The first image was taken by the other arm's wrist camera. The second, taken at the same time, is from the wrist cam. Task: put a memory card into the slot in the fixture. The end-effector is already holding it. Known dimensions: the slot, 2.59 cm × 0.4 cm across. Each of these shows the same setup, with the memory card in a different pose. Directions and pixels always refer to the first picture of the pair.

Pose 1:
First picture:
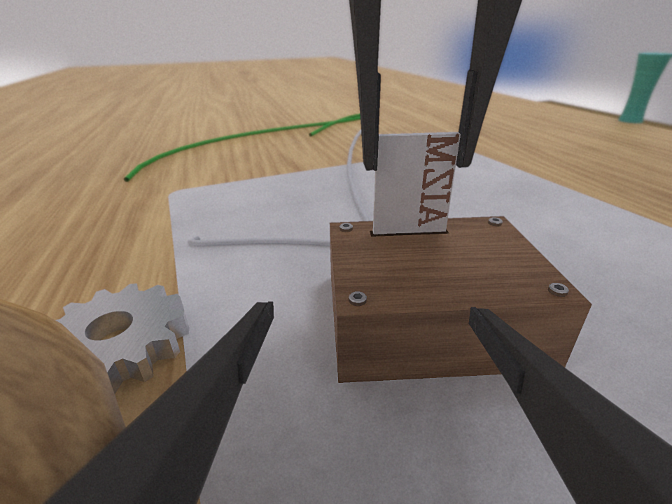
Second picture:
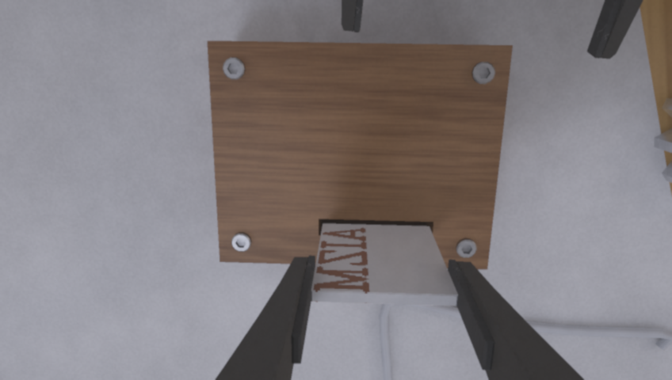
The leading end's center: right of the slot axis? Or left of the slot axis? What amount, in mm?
0.0 mm
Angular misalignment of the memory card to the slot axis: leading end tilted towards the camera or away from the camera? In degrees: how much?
0°
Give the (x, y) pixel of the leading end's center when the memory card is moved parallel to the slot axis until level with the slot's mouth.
(409, 232)
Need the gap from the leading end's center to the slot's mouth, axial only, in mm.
0.2 mm

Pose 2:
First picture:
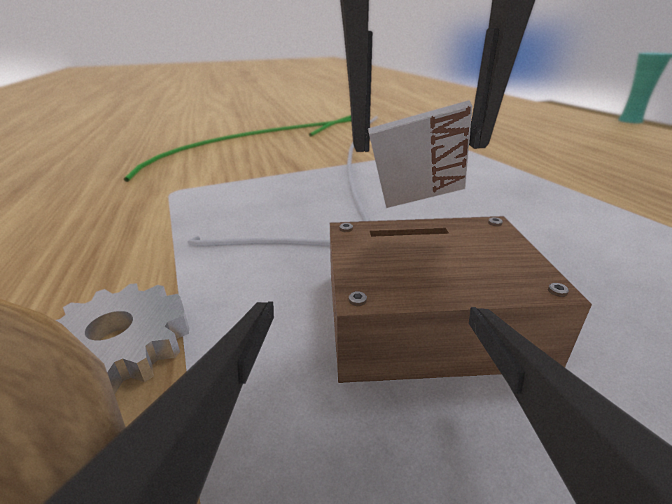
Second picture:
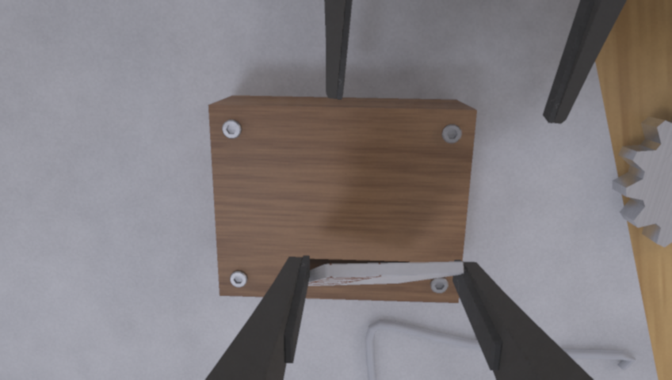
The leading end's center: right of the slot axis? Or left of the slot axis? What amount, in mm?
Right, 3.6 mm
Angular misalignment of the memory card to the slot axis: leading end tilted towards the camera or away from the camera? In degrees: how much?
Away, 33°
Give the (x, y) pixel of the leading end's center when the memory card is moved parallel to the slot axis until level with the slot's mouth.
(419, 236)
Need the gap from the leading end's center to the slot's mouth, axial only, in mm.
14.1 mm

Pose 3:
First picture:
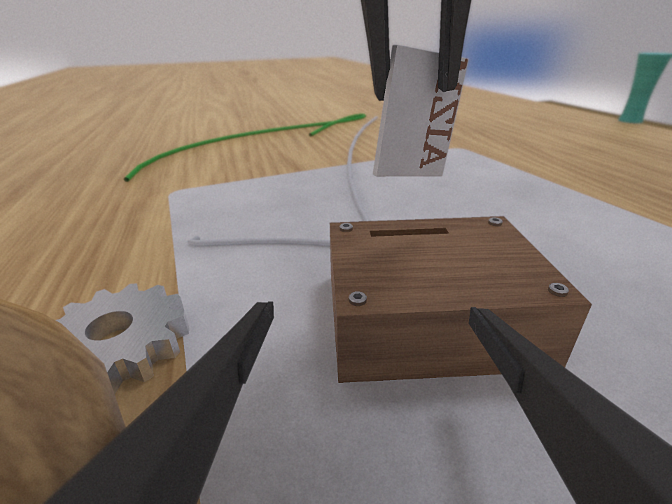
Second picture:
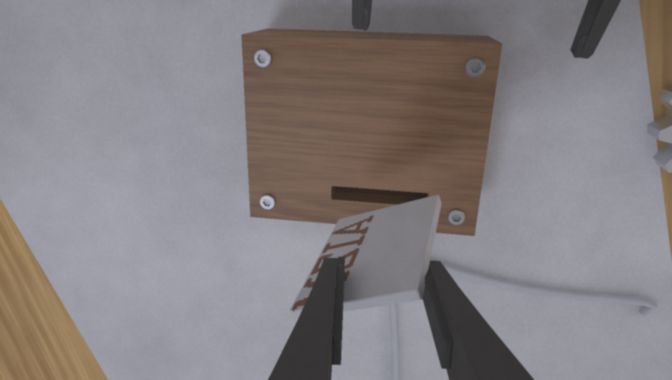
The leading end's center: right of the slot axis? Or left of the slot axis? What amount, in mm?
Left, 1.6 mm
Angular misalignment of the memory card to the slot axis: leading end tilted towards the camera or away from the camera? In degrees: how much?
Towards, 8°
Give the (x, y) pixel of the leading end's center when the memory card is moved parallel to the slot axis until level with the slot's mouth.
(403, 240)
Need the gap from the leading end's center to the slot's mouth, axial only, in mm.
21.6 mm
